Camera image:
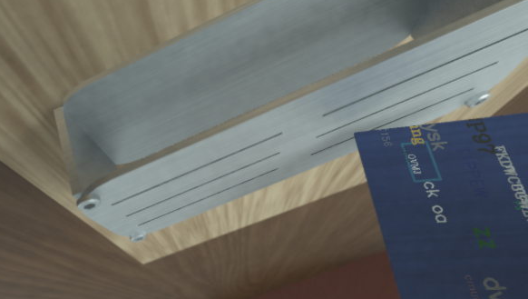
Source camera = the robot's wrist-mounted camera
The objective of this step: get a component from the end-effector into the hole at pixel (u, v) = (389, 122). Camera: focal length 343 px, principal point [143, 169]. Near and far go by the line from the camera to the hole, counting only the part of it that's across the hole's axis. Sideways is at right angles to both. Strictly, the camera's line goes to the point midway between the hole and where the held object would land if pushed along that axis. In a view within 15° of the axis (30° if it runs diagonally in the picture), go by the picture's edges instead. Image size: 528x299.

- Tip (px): [455, 121]
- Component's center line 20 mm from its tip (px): [482, 184]
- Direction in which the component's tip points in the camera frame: [-0.01, -0.92, 0.40]
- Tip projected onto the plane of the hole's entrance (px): [430, 95]

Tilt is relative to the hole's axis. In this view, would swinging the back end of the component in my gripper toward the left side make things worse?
Yes

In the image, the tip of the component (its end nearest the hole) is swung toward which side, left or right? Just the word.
right

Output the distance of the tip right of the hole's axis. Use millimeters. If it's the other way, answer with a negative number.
13

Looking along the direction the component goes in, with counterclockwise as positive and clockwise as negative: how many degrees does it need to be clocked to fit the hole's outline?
3°

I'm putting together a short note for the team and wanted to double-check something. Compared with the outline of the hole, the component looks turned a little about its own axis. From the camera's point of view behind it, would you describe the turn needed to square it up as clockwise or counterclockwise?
Counterclockwise

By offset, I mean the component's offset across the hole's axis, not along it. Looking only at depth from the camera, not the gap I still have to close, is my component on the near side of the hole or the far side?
It's on the near side.

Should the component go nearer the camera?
No
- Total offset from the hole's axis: 13 mm
